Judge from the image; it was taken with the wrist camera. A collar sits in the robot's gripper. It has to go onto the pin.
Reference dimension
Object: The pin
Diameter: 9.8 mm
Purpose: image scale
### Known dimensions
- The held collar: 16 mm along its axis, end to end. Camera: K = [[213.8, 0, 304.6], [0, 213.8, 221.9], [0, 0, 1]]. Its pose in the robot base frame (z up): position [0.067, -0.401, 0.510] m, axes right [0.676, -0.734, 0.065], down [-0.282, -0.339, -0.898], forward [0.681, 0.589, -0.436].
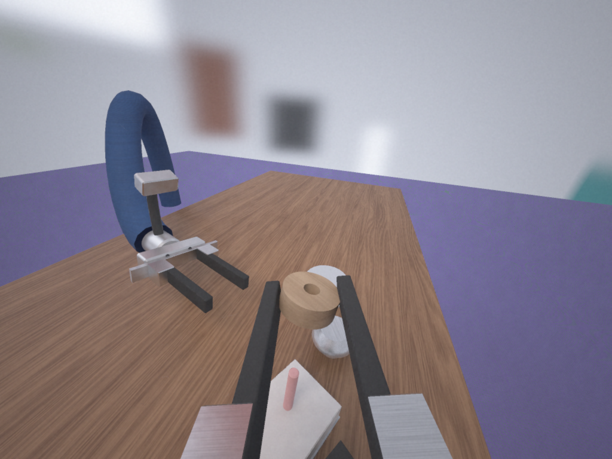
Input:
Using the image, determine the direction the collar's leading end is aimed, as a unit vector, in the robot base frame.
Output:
[-0.19, 0.05, -0.98]
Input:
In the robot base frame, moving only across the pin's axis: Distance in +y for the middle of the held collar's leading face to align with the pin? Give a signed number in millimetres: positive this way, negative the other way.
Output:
4.6
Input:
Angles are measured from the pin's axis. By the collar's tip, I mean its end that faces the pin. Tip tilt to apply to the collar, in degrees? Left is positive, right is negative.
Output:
-5°
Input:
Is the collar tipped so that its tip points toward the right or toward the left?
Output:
Its tip points toward the left.
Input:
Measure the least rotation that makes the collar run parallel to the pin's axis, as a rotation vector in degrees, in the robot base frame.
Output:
[-3, -4, 0]
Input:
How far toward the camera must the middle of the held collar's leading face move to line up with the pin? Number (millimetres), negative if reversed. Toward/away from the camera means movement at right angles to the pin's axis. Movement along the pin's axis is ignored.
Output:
-7.7
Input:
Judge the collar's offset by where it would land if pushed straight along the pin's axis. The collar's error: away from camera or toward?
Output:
Toward the camera.
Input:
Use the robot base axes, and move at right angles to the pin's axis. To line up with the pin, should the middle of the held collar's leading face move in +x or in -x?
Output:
+x
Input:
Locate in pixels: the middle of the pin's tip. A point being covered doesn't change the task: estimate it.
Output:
[294, 372]
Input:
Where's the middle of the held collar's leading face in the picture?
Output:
[306, 306]
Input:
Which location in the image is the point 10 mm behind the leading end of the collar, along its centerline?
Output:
[310, 295]
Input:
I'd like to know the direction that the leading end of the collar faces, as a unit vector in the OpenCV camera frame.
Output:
[-0.23, 0.92, 0.33]
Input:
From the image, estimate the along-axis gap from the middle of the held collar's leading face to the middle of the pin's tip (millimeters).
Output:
84.5
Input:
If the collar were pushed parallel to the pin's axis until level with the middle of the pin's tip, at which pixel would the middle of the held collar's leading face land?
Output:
[292, 380]
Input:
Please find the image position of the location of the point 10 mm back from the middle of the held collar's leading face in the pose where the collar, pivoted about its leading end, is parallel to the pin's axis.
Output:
[308, 295]
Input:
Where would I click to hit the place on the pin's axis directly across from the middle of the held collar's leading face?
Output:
[307, 299]
